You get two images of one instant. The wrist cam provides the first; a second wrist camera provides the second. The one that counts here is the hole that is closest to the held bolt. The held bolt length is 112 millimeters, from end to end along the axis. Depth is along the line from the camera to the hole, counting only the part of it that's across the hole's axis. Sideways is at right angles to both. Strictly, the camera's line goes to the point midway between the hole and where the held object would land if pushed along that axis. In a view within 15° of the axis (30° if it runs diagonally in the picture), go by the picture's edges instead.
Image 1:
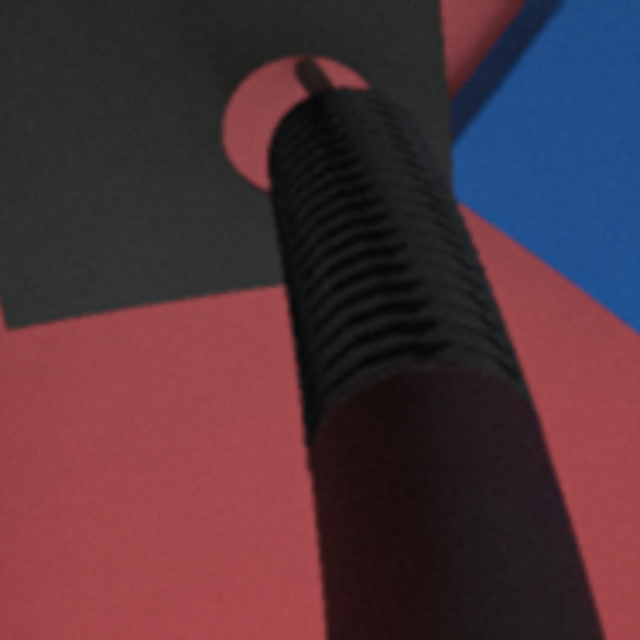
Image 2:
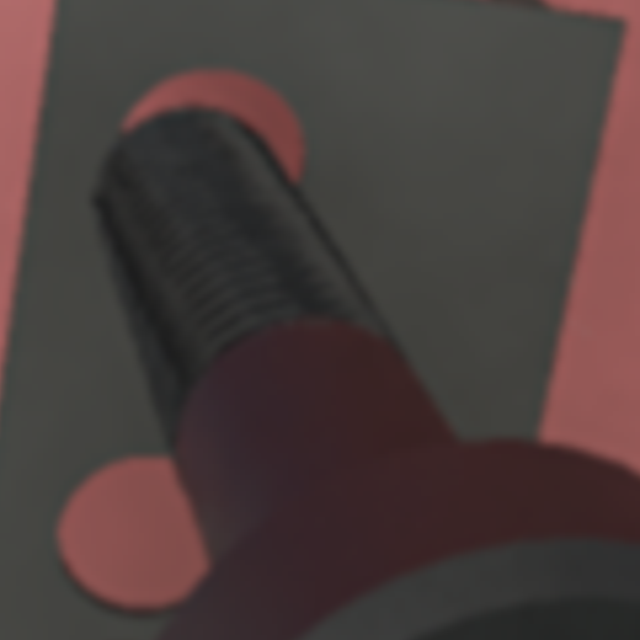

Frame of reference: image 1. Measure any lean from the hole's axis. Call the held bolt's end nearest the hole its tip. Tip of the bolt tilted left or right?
Right
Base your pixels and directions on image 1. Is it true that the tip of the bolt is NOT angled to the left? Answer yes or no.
yes
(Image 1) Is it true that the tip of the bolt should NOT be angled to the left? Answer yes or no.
no
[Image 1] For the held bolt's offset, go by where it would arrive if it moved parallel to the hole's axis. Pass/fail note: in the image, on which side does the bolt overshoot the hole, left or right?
Right
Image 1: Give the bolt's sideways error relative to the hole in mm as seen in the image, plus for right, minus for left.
+3 mm
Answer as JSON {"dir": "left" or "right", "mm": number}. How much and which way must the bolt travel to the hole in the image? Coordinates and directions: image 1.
{"dir": "left", "mm": 3}
